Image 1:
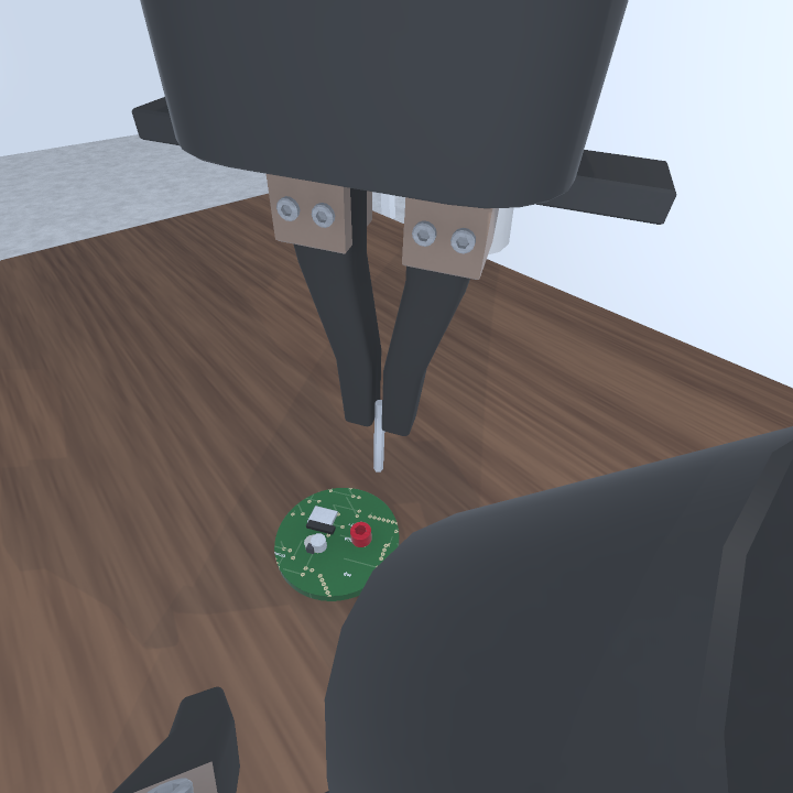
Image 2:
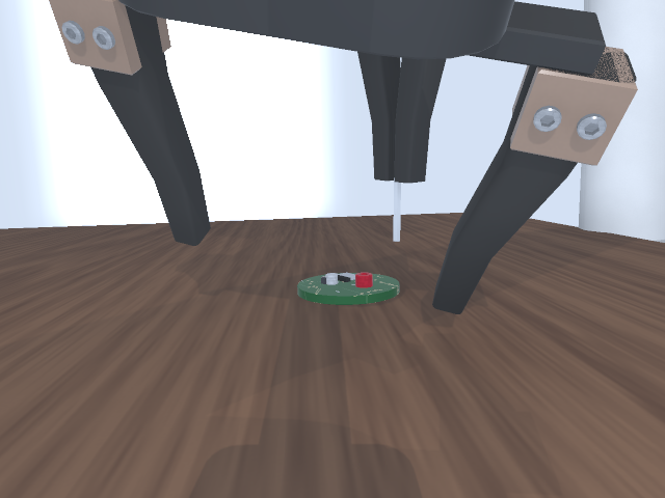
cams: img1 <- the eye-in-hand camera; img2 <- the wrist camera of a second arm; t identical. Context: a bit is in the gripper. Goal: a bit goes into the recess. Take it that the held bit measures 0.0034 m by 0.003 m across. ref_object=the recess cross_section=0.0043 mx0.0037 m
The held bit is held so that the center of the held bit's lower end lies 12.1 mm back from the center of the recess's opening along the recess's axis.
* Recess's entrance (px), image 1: [360, 529]
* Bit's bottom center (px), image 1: [378, 468]
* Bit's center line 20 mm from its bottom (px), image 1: [379, 431]
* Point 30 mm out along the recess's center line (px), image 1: [353, 473]
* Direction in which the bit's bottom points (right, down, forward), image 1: [-0.05, 0.71, 0.71]
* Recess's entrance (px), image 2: [363, 273]
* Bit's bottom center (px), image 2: [396, 240]
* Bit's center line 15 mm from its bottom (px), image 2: [397, 206]
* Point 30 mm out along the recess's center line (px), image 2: [362, 202]
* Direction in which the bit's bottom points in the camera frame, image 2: [0.02, 0.97, 0.25]
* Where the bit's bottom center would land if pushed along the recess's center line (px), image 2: [396, 268]
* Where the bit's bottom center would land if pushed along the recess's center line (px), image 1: [379, 490]

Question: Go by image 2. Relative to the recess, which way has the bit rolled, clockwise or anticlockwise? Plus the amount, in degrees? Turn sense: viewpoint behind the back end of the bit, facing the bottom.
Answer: Unclear from this view: probably between 1° anticlockwise and 32° anticlockwise. A closer look or another angle would help.

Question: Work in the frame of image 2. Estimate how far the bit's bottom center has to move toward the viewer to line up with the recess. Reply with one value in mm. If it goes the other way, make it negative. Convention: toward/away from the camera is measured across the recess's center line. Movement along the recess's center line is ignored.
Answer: +11.6

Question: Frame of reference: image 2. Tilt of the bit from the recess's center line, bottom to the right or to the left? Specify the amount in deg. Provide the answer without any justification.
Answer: 1° left

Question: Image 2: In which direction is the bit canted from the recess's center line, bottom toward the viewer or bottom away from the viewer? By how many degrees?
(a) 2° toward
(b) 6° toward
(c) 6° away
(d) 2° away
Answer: c

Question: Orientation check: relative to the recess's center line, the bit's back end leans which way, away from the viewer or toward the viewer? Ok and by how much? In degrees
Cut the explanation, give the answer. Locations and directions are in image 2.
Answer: 6° toward

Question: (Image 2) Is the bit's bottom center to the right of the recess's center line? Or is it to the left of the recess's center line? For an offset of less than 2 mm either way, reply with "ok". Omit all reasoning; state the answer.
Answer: Right

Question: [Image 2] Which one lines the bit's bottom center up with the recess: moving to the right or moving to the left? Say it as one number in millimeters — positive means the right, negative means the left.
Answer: -14.1

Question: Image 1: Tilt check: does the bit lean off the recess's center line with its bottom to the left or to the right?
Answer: Left

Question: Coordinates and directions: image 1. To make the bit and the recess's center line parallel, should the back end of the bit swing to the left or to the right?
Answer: Left
